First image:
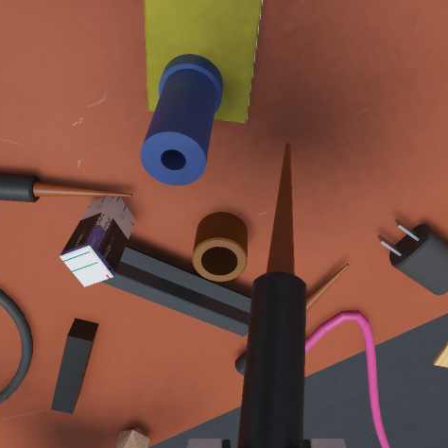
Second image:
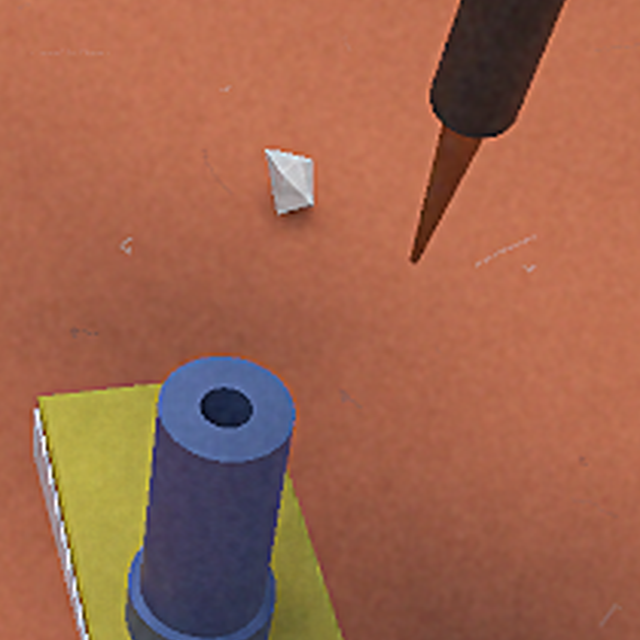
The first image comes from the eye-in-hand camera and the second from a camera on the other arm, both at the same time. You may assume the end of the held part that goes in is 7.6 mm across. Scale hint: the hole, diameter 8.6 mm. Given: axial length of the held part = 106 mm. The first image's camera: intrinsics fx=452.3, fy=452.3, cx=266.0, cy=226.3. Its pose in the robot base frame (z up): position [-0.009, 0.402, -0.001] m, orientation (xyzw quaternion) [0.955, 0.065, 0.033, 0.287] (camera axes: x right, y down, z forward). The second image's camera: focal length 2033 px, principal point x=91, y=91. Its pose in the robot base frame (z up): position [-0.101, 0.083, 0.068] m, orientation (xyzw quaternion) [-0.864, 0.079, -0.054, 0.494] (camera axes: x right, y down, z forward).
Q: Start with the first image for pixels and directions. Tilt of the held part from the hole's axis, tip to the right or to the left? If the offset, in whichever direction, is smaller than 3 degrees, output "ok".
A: ok
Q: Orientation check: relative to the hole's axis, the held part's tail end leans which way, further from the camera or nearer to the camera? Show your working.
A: Tip at x=288, y=144
50 mm back along its center line: x=279, y=295
If it were straight, that would be at x=295, y=267
The difference has a component of 35.4 px further from the camera
At about 2.79 px/mm, that's 35.4 / 2.79 = 12.7 mm
Its tail end leans asin(12.7 / 50) = 15° that way, so its tip points nearer to the camera
=> further
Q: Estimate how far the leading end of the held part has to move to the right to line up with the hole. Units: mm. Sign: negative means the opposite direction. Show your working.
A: Tip at x=288, y=144, hole at x=173, y=160
Gap along the axis ≈ 10.4 mm
Pushed straight in, it lands at x=286, y=126
Its miss has a component of 109.1 px to the right
Scale that way ≈ 3.02 px/mm
Offset = 109.1 / 3.02 = 36.1 mm
=> -36.1
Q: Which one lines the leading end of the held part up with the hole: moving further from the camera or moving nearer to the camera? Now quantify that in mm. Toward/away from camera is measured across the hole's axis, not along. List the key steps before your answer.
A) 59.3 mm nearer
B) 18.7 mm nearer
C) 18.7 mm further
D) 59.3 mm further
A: The first image: tip at x=288, y=144, hole at x=173, y=160
The second image: tip at x=414, y=260, hole at x=226, y=407
Let g be the gap along the axis, d the offset away from the first image's camera, and s the offset to the right in the first image
s ≈ 36.1 mm
In the first image it looks -14.0 mm out along the axis: 0.6 g + 0.79 d - 0.15 s = -14.0
In the second image it looks 29.1 mm out along the axis: 0.66 g - 0.71 d + 0.25 s = 29.1
Solving: g = 10.3 mm, d = -18.7 mm
=> C
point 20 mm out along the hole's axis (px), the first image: x=163, y=197
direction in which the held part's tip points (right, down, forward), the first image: [0.07, -0.84, 0.53]
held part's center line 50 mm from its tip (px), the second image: x=478, y=90
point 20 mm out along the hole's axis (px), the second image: x=238, y=322
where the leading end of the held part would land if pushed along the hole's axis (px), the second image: x=405, y=303
